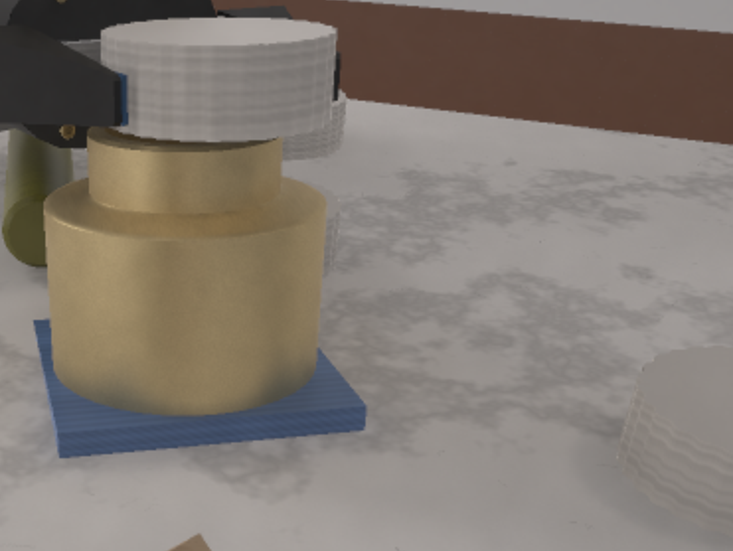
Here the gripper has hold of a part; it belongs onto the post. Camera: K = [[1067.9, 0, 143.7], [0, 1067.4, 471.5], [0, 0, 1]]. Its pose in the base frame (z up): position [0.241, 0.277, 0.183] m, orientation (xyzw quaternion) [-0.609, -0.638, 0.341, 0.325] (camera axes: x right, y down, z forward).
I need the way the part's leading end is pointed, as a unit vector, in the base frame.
[0.09, 0.02, -1.00]

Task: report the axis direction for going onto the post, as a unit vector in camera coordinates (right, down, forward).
[0.02, 0.88, 0.48]

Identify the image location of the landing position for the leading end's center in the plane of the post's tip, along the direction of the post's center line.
(216, 127)

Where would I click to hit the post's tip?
(184, 126)

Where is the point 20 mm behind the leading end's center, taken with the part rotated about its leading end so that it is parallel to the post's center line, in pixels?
(217, 33)

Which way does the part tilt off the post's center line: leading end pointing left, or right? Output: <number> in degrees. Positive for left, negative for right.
0

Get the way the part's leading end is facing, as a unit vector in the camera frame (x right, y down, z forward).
[0.02, 0.88, 0.48]

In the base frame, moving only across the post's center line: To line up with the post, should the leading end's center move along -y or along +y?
-y

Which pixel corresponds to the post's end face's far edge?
(186, 109)

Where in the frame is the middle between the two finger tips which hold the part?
(232, 89)

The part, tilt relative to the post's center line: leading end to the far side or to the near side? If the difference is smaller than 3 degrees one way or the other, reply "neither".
neither

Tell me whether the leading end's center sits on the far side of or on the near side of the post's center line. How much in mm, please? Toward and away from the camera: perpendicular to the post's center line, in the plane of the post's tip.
Can't tell exactly from this view: somewhere between 11.0 mm to the near side and 1.0 mm to the far side. I'd look again from closer, or from another side.

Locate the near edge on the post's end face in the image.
(183, 147)

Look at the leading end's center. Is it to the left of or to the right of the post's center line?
Right

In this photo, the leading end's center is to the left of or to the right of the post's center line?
Right

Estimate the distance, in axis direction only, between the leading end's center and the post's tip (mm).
2.3 mm

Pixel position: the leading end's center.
(216, 118)

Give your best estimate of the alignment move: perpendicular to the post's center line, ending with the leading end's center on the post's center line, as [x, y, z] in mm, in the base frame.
[-1.1, -8.0, -0.2]
